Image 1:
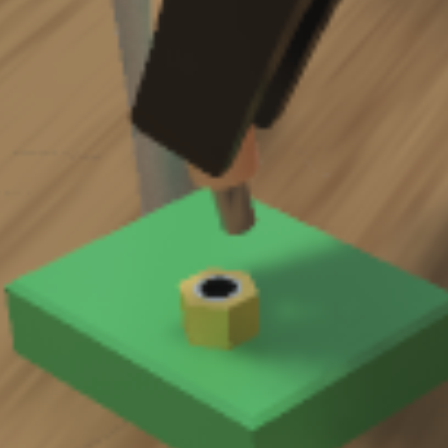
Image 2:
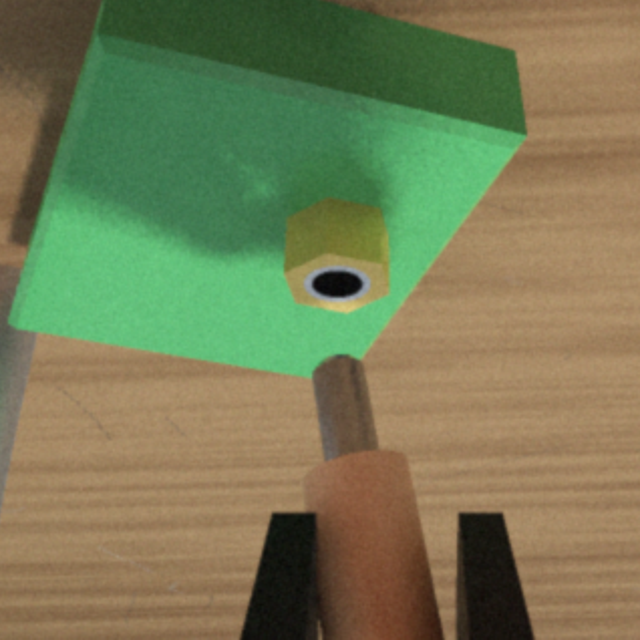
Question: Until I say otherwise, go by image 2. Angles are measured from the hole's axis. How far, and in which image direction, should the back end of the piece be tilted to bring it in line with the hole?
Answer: 10.6° to the left
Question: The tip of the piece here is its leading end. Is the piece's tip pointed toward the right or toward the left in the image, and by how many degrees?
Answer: Toward the left, 10.6°
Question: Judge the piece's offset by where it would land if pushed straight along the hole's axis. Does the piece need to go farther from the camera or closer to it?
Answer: Farther from the camera, by 5 mm.
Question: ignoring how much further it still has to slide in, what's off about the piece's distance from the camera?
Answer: it's too close
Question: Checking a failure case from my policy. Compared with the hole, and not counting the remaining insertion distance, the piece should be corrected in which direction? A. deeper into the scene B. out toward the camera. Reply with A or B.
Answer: A
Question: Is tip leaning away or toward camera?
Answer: toward
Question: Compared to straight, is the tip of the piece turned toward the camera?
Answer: Yes
